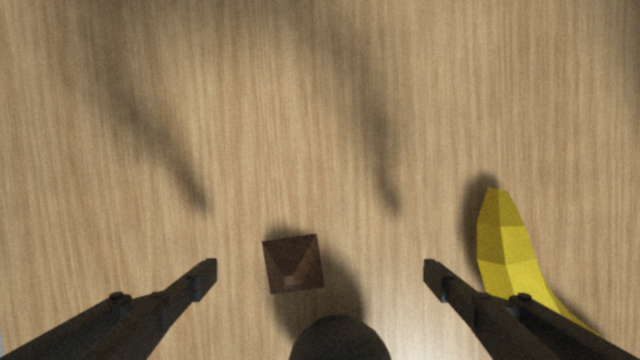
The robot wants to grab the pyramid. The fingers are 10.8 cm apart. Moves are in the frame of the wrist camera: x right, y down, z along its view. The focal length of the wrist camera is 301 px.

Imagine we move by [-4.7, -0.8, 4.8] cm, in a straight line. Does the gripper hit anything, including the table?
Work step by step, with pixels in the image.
Path of the gripper's tip: [320, 269] to [251, 238]
Height above the table: 3.0 cm to -1.8 cm
After 4.3 cm, a finger hits the table at [177, 238].
Answer: Yes
